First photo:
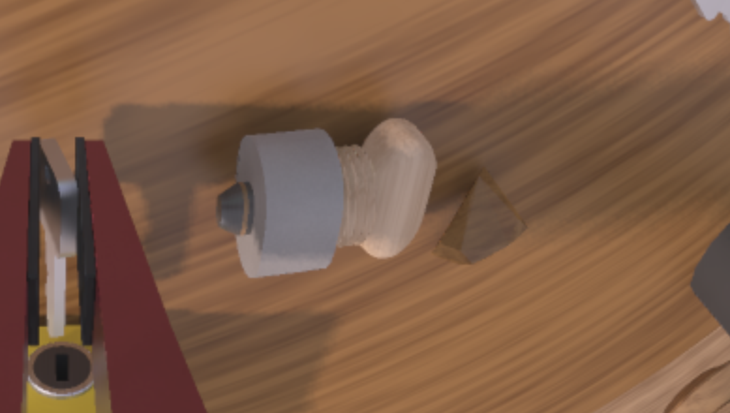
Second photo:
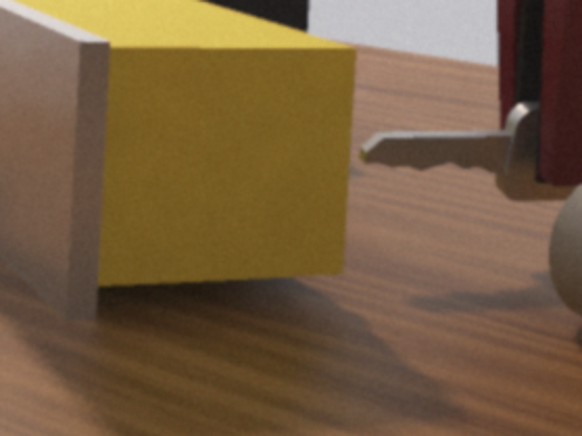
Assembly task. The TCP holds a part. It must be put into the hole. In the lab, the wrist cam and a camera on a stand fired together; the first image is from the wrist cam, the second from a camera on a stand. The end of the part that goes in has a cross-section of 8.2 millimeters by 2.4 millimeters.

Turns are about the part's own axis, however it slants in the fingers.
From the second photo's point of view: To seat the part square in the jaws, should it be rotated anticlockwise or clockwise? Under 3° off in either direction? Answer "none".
Anticlockwise
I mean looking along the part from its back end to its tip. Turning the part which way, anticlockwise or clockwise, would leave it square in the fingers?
Clockwise
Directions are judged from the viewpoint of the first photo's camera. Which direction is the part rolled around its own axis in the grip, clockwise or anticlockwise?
Anticlockwise
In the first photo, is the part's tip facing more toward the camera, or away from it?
Away
